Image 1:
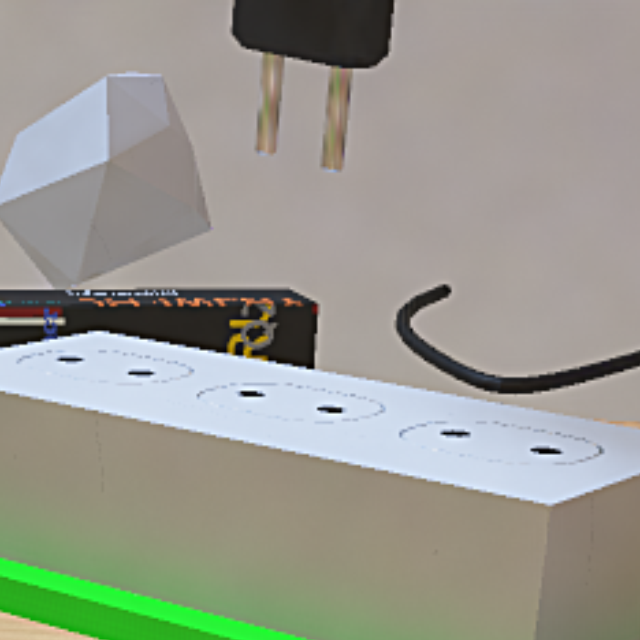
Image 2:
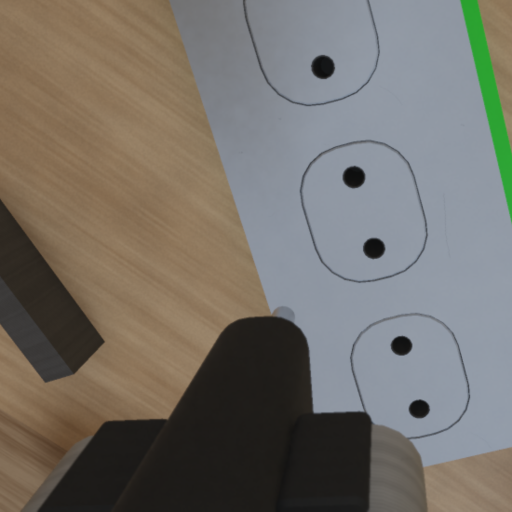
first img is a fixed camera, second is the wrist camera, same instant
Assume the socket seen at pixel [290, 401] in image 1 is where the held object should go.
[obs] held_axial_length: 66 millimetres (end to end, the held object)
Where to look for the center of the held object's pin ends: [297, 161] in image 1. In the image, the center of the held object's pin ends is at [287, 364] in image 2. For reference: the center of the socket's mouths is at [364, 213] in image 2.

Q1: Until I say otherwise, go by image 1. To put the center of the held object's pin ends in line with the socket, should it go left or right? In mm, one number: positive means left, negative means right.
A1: -1.8
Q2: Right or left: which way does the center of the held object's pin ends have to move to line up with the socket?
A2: right
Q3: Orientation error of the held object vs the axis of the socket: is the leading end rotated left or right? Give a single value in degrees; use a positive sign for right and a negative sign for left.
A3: -1
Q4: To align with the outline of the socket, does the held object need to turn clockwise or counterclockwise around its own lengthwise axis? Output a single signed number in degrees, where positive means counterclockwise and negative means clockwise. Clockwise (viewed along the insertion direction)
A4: 12
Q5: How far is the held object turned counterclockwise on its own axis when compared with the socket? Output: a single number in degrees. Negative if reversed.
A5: -12
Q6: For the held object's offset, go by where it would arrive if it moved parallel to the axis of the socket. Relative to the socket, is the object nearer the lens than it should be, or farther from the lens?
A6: Farther
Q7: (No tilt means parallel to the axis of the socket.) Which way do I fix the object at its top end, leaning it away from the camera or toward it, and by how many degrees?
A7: Away from the camera, 3°
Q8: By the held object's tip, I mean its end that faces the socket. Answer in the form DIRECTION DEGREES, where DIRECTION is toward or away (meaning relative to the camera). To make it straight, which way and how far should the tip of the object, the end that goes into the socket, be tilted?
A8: toward 3
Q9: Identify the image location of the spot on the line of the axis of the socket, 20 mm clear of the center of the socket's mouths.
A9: [298, 294]
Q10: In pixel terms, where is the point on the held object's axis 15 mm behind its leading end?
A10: [305, 78]
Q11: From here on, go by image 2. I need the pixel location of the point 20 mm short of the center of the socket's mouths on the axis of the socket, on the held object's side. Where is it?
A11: [361, 237]
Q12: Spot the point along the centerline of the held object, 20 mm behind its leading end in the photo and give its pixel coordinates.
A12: [269, 422]
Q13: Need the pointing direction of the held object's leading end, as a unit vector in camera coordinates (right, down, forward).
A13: [-0.01, -0.15, 0.99]
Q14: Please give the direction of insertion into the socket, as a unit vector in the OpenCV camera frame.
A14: [0.01, -0.21, 0.98]
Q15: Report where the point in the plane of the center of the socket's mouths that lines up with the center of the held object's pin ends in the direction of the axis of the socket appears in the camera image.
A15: [312, 281]
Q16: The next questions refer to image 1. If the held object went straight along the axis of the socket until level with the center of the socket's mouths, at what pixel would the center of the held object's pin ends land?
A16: [283, 378]
